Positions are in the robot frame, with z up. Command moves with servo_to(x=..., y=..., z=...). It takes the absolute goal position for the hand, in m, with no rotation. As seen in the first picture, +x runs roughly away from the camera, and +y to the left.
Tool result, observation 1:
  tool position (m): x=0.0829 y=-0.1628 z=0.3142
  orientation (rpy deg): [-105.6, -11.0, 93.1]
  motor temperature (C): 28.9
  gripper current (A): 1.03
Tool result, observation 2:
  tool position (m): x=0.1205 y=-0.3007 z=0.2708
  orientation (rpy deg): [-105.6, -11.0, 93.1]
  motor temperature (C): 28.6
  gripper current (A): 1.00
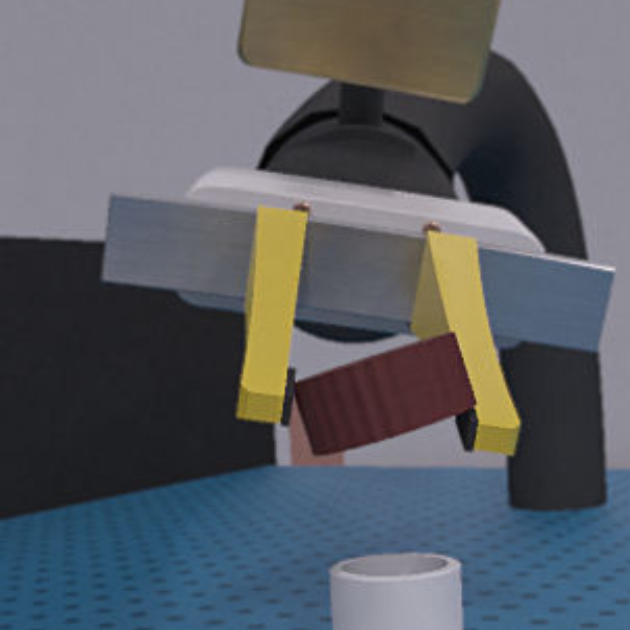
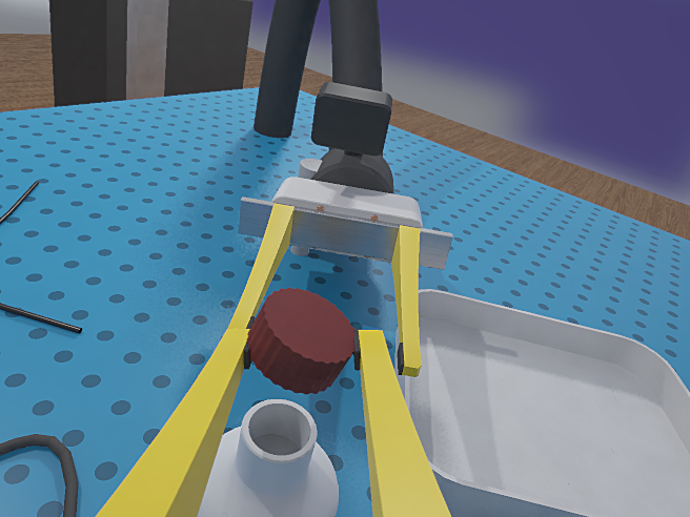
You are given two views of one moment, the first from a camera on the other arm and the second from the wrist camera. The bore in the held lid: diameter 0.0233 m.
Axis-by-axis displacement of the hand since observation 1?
x=0.0376 y=-0.1379 z=-0.0434
